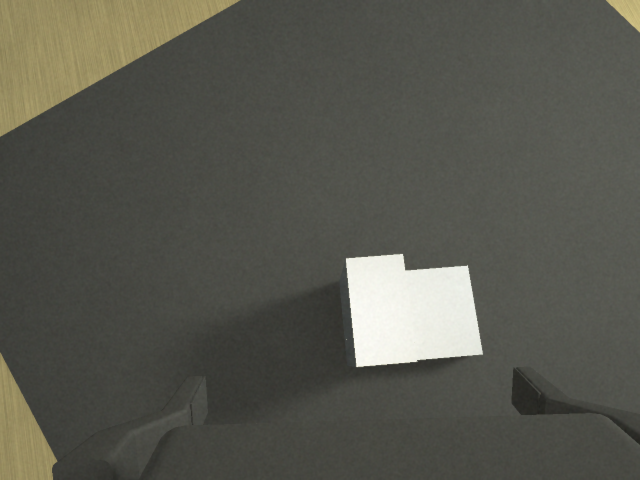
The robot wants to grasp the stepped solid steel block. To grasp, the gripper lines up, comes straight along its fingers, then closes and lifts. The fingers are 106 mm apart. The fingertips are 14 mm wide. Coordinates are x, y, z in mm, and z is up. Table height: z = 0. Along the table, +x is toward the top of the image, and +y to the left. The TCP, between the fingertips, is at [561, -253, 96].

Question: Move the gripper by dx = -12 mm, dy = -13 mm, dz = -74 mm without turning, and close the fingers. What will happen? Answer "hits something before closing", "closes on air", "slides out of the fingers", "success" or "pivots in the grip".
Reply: closes on air

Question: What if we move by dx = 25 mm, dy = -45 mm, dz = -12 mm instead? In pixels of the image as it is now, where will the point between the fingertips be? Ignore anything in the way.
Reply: [470, 319]

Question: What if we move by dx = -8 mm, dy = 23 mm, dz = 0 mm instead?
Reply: [294, 414]

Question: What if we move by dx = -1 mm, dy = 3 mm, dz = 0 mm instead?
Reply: [351, 391]

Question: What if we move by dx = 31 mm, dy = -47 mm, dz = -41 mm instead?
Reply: [454, 312]

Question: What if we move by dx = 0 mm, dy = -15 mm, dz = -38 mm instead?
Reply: [387, 384]

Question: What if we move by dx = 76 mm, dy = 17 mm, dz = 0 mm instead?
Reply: [311, 184]

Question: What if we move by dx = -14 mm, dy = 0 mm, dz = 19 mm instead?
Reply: [367, 443]
